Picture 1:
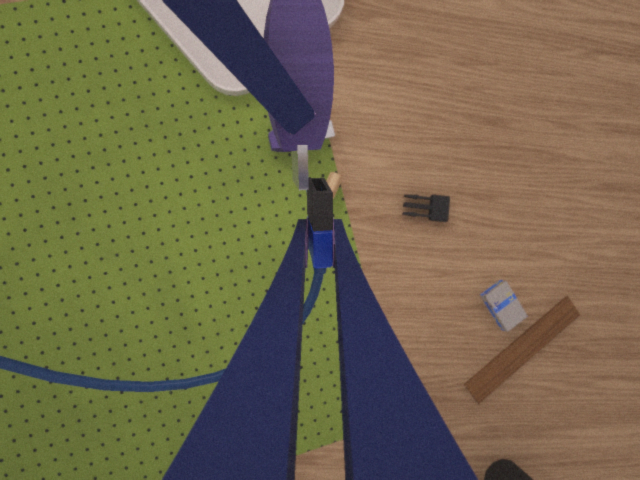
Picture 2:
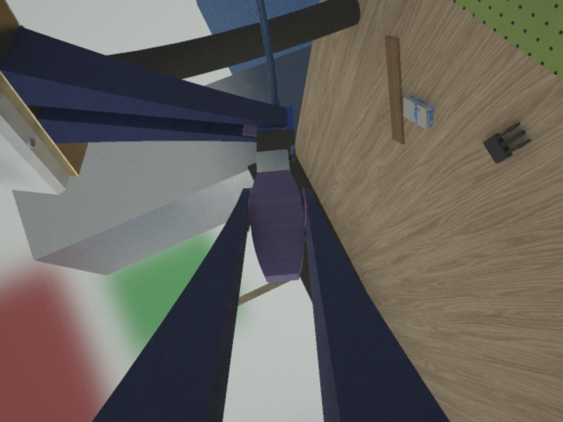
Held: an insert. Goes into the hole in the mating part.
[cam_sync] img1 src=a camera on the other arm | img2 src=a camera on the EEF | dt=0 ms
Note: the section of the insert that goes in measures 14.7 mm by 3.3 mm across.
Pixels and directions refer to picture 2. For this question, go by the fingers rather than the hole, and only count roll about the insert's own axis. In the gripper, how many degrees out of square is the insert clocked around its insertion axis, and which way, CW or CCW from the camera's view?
4° CCW
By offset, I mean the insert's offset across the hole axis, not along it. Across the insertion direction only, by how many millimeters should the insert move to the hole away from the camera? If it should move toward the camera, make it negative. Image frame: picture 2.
+7 mm
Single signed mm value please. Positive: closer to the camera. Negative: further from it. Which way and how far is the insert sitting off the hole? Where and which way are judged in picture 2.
7
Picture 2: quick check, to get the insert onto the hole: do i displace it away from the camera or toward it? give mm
away from the camera, 7 mm
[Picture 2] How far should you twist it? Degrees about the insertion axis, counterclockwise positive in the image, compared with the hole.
-4
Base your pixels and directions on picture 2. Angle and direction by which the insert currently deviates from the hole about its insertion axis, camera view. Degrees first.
4° counterclockwise
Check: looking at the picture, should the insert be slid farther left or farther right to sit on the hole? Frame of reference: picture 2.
Farther right
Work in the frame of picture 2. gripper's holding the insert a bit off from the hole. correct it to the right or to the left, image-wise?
to the right
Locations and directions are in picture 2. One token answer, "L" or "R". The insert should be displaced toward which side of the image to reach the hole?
R
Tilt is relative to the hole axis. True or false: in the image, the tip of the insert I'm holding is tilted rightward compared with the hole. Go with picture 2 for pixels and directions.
False
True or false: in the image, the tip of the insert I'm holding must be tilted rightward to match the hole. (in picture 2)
True
